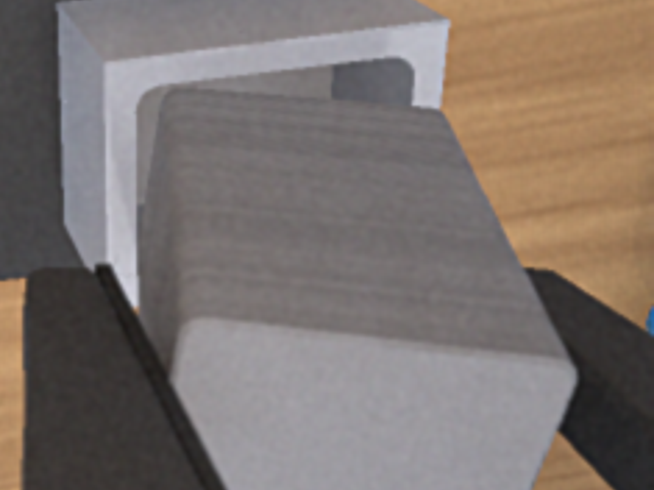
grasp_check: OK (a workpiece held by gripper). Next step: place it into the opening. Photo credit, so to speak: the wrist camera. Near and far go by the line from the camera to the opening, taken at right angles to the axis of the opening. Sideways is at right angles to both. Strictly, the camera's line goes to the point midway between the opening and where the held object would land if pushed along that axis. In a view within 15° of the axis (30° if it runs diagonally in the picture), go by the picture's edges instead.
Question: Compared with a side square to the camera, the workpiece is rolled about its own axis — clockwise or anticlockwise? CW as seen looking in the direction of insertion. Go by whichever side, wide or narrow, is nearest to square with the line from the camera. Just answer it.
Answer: clockwise
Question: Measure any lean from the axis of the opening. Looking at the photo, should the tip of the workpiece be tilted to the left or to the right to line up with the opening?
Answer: To the left.
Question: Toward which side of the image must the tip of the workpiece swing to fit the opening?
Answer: Left
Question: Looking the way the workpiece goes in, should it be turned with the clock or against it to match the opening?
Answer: Against it
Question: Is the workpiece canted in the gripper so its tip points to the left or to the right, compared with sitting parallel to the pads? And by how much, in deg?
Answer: right, 13°
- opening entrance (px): (270, 173)
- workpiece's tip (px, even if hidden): (282, 190)
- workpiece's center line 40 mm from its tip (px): (334, 415)
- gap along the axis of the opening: 4.2 mm
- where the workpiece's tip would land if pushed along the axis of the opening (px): (268, 175)
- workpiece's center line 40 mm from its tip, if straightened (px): (460, 383)
